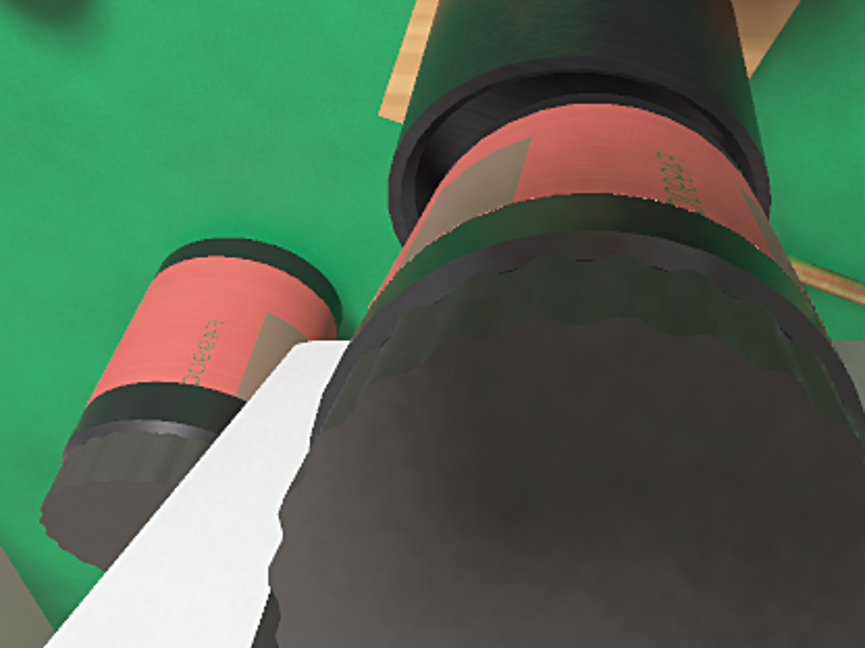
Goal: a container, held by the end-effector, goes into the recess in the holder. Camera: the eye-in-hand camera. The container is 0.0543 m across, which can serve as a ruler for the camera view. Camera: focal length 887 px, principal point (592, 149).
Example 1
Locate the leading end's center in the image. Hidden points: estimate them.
(594, 254)
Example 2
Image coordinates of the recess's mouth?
(578, 215)
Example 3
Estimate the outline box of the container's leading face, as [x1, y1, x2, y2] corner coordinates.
[439, 103, 749, 392]
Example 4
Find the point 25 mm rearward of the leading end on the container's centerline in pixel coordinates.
(593, 325)
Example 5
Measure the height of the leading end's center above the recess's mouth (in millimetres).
11.0
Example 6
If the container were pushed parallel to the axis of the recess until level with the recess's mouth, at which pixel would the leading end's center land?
(595, 207)
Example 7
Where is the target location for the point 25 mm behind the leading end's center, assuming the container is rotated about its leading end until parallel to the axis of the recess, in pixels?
(592, 385)
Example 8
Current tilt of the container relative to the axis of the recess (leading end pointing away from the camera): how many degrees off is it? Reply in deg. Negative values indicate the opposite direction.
24.2
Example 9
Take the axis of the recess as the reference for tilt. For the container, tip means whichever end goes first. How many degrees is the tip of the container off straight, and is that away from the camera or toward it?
24.2°, away from the camera
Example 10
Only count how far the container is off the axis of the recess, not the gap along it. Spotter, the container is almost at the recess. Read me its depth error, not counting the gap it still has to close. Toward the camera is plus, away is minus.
+1.9 mm
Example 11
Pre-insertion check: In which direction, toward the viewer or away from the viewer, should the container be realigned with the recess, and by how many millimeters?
Away from the viewer, 1.9 mm
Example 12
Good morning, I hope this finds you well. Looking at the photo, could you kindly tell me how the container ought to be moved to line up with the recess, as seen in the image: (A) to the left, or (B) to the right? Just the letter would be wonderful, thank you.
A
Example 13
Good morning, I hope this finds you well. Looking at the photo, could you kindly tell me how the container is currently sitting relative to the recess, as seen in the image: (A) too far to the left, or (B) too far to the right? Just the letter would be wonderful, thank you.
B
